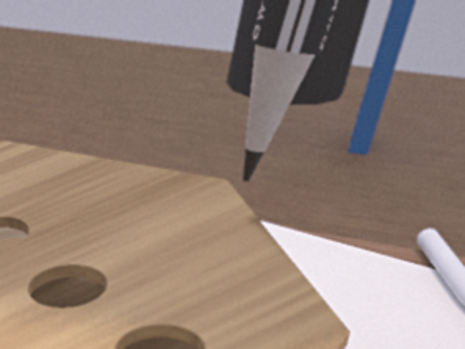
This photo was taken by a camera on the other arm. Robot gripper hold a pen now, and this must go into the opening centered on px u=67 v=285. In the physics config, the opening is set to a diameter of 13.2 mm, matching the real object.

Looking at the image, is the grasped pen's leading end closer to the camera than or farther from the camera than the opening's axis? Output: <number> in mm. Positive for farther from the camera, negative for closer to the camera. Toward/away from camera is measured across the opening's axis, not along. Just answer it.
+23
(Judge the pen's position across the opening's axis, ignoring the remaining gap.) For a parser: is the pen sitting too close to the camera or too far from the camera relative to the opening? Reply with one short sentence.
It is too far from the camera.
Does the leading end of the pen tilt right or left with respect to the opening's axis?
Left
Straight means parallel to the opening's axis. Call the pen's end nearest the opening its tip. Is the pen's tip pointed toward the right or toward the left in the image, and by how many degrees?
Toward the left, 13°
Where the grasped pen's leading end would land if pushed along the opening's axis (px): (243, 210)
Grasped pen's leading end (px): (245, 180)
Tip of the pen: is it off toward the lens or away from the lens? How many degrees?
Toward the lens, 12°
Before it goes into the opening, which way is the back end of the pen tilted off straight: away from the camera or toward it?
The back end is tilted 12° away from the camera.
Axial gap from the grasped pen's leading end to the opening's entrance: 6 mm
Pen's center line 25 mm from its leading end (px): (294, 18)
